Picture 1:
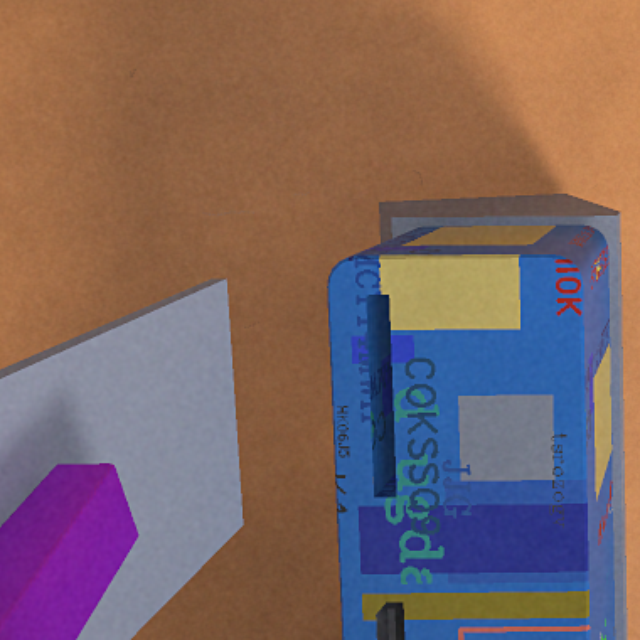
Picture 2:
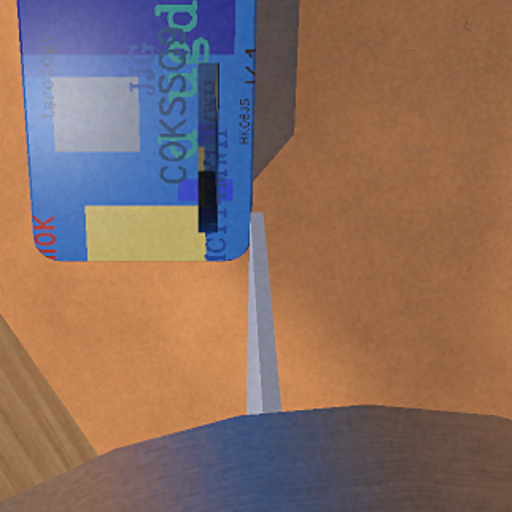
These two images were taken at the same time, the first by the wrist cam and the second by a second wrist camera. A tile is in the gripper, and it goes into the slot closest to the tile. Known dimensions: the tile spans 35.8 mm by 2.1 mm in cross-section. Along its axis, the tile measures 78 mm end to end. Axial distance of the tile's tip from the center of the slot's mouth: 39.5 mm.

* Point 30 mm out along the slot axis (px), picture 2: (210, 220)
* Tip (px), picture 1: (228, 403)
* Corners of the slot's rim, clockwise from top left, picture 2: (198, 62), (219, 62), (217, 233), (197, 233)
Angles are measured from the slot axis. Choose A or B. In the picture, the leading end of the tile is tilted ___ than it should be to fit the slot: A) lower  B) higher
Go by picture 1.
B
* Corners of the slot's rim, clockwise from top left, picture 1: (365, 295), (389, 294), (396, 497), (373, 497)
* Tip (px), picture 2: (254, 309)
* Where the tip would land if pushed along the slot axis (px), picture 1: (338, 335)
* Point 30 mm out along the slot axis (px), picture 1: (312, 458)
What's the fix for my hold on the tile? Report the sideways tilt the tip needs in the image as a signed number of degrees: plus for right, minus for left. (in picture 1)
2°
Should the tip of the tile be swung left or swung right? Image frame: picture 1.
It should be swung right.
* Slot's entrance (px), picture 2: (208, 150)
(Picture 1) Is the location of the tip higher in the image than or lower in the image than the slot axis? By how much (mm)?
Higher, 11.6 mm
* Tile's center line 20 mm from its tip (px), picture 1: (148, 460)
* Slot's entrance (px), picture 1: (381, 397)
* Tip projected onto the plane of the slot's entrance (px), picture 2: (243, 201)
